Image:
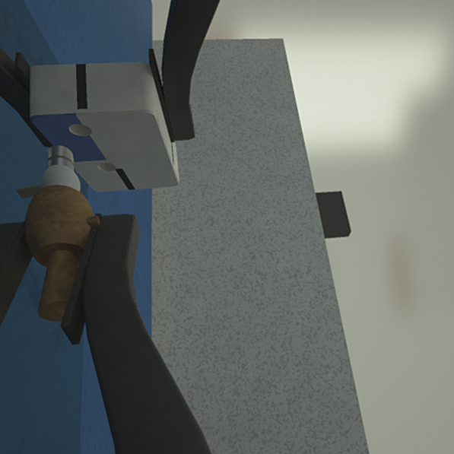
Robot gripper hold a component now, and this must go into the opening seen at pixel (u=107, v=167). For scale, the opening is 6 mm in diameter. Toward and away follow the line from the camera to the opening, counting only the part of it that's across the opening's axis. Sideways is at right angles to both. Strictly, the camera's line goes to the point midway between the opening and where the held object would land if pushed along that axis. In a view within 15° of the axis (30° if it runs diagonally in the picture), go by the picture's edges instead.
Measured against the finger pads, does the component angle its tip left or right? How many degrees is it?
7.6 degrees left
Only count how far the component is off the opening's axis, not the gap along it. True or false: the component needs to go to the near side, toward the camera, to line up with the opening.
False
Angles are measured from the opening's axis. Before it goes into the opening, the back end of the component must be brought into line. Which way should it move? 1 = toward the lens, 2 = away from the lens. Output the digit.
2
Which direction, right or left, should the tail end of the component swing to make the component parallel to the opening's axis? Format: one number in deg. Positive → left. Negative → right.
1.2
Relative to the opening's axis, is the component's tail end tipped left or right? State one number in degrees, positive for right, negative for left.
1.2
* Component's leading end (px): (60, 154)
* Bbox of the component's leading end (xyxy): [47, 145, 73, 162]
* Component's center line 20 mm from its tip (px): (61, 213)
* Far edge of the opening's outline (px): (106, 171)
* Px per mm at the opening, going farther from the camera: 1.4
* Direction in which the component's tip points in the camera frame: [-0.29, -0.84, 0.46]
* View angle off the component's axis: 41.4 degrees
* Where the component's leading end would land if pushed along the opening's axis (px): (59, 106)
